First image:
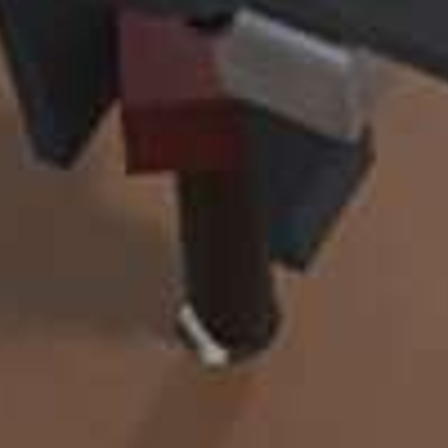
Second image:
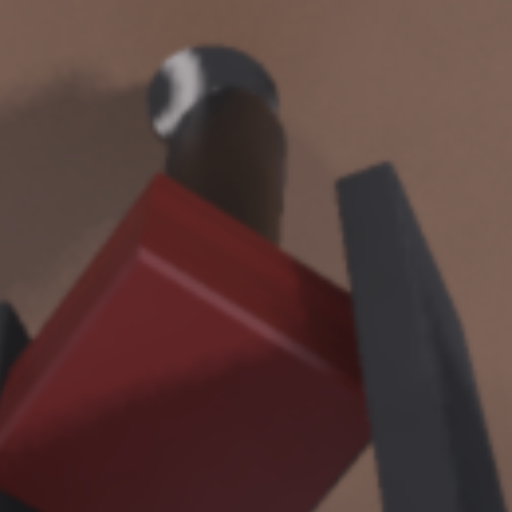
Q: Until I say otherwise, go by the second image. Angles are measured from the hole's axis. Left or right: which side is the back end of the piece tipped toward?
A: Left
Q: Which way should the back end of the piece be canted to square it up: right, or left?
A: It should be canted right.
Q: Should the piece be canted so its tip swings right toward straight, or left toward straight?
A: Left
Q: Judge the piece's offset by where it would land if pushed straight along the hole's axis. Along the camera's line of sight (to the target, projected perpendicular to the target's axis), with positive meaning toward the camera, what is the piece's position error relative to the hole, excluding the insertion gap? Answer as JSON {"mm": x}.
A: {"mm": -1}
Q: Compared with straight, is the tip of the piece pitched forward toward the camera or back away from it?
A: The tip is pitched back away from the camera.
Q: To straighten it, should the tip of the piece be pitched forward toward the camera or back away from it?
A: The tip should be pitched forward toward the camera.
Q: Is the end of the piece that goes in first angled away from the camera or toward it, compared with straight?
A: away
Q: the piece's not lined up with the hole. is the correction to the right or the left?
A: to the left
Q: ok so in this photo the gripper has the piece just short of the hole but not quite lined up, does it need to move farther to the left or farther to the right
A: farther to the left
